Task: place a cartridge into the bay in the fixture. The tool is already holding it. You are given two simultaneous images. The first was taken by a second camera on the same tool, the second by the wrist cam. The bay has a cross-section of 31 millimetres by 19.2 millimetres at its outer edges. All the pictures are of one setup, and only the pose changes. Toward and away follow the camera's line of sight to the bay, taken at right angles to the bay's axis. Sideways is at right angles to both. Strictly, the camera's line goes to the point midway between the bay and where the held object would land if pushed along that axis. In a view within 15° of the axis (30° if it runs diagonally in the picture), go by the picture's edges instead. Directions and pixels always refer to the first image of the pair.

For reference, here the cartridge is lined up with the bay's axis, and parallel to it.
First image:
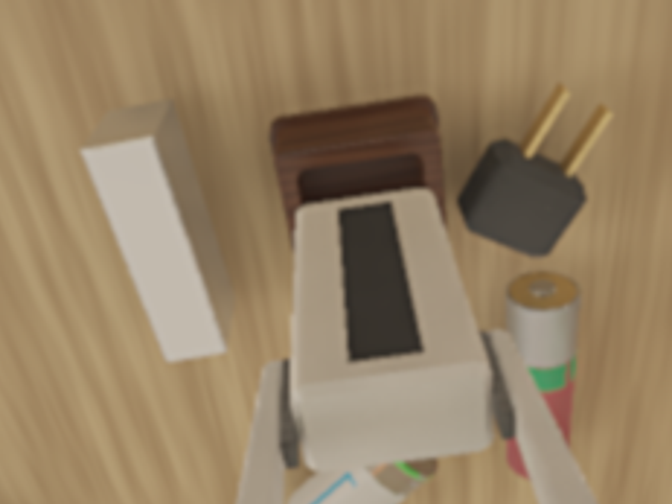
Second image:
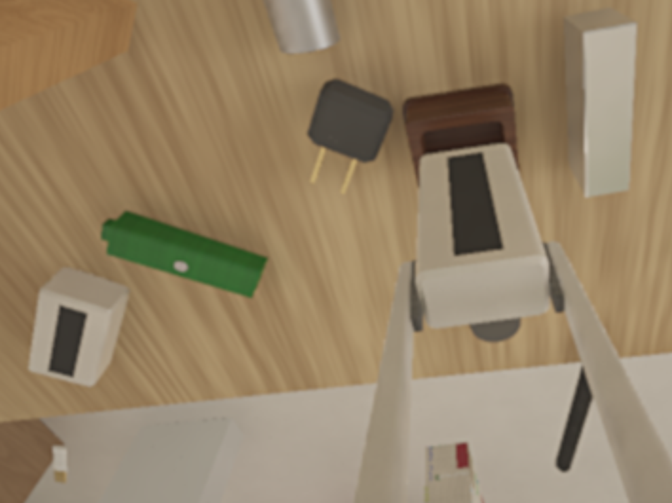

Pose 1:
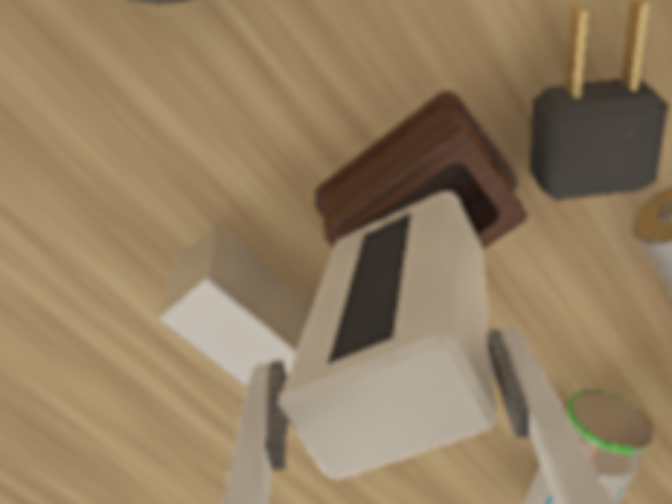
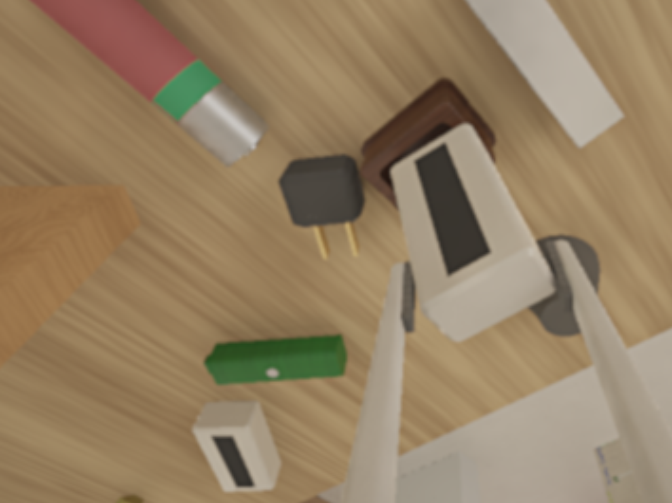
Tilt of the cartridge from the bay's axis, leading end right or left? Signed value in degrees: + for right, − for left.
9
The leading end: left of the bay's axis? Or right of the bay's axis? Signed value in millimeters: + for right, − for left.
-5.2
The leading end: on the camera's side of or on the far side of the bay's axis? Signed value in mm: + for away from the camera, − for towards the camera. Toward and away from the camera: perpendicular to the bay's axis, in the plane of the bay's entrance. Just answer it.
1.7
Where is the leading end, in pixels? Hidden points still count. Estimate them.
(408, 248)
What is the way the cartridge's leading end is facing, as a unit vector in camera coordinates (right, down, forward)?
[0.13, -0.48, 0.87]
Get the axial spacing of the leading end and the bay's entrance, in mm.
4.0 mm

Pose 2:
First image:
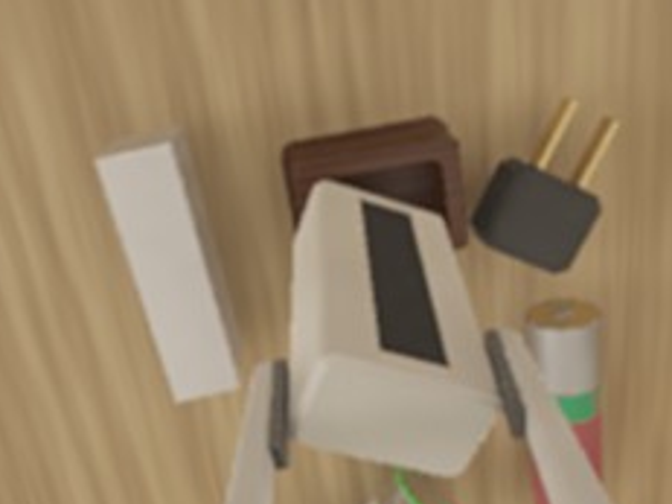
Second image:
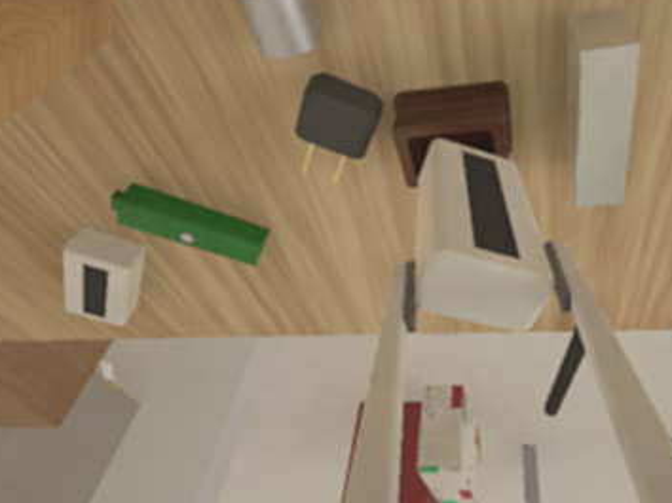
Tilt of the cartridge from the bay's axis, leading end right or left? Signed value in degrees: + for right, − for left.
10
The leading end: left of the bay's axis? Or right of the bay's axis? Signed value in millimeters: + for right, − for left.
-5.8
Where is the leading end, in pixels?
(368, 231)
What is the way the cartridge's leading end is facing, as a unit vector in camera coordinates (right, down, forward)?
[-0.04, -0.56, 0.83]
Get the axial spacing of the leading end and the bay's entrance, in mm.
11.6 mm

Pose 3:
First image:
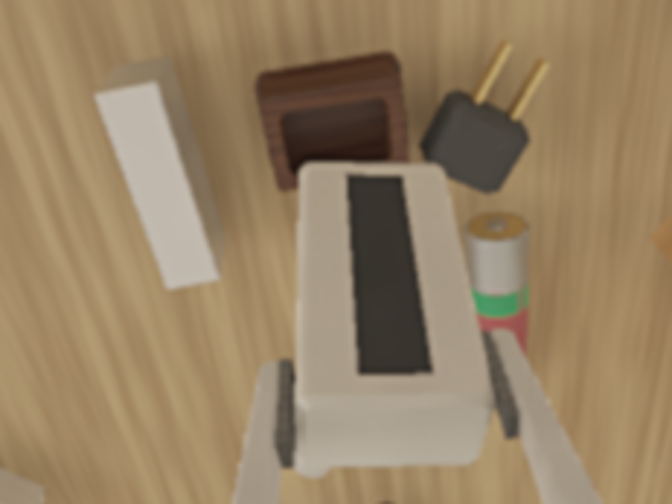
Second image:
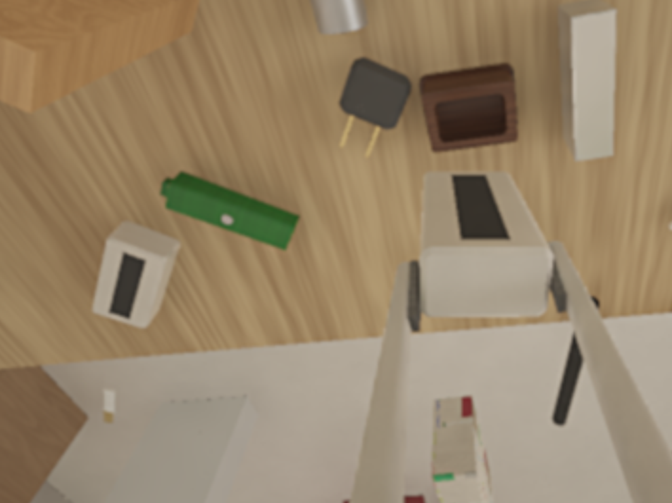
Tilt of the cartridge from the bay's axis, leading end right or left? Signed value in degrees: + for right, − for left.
4
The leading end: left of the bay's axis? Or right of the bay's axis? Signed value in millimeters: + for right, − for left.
5.2
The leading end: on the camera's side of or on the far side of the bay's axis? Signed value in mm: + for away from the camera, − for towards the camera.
-5.9
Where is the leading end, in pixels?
(370, 196)
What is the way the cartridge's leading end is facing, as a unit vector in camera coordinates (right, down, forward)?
[-0.04, -0.71, 0.70]
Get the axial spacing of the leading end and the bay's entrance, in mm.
54.4 mm

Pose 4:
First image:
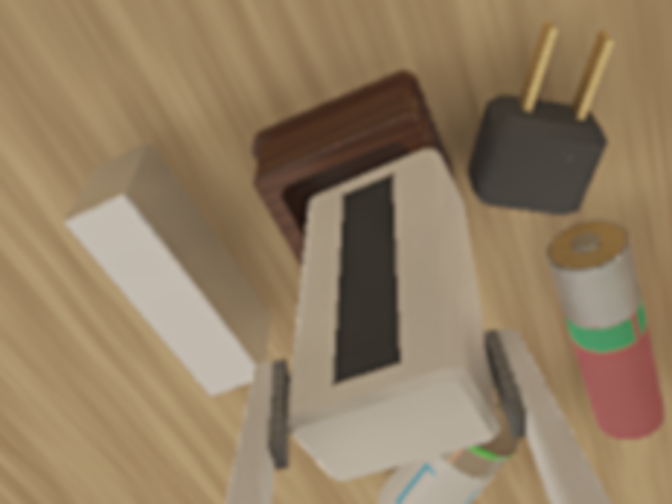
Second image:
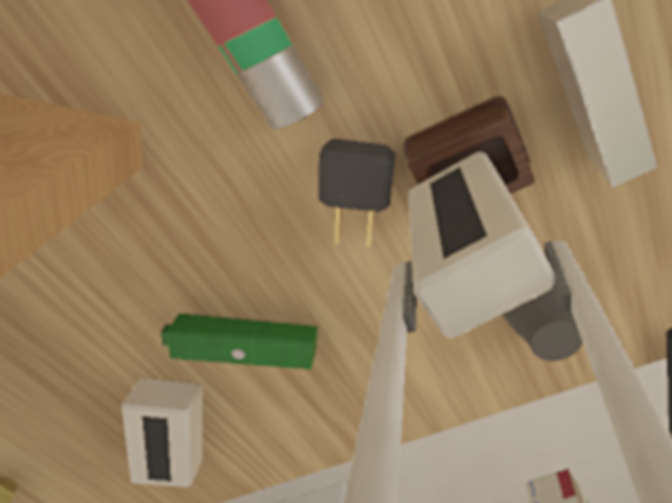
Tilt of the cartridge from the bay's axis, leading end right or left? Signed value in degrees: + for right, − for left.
3
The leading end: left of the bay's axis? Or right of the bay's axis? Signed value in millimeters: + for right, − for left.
7.0
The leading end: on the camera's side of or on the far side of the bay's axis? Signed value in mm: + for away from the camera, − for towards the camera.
-2.8
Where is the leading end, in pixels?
(386, 203)
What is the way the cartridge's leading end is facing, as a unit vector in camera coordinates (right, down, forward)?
[0.03, -0.68, 0.73]
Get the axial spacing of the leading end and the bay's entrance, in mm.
7.7 mm

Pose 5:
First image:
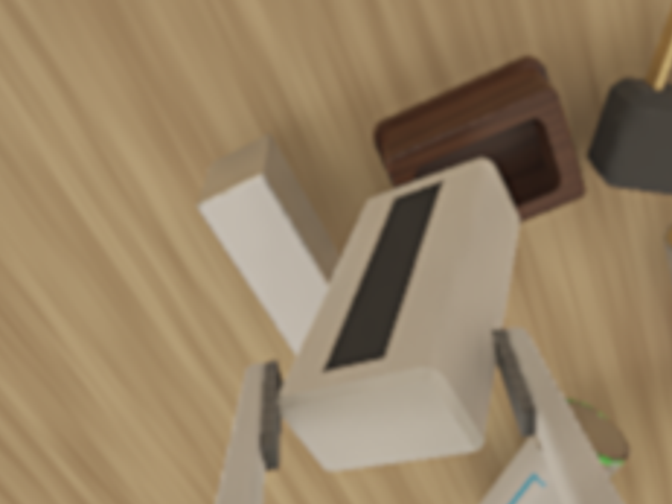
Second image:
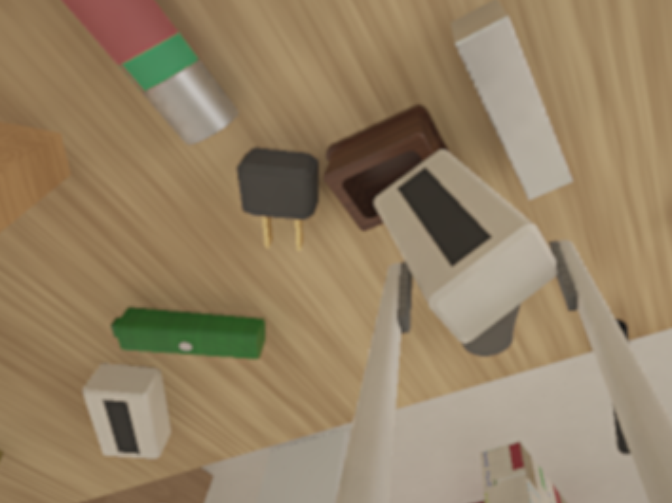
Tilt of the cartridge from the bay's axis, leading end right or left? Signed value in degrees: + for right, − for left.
19
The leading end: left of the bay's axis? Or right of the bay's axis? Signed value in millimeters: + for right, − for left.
-12.0
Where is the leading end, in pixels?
(442, 211)
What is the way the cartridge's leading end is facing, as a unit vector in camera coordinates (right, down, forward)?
[0.27, -0.64, 0.72]
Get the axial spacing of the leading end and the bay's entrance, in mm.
10.0 mm
